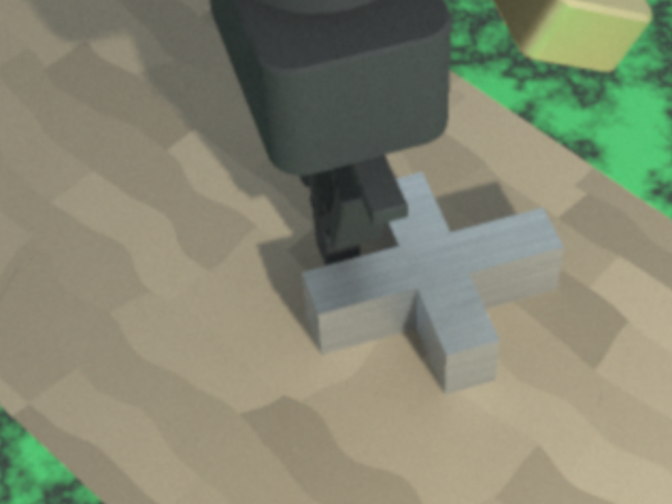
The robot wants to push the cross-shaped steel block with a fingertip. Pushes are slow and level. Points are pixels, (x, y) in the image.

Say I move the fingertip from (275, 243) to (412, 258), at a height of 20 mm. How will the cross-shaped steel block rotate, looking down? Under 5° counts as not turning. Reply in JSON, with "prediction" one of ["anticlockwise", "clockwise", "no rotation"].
{"prediction": "no rotation"}
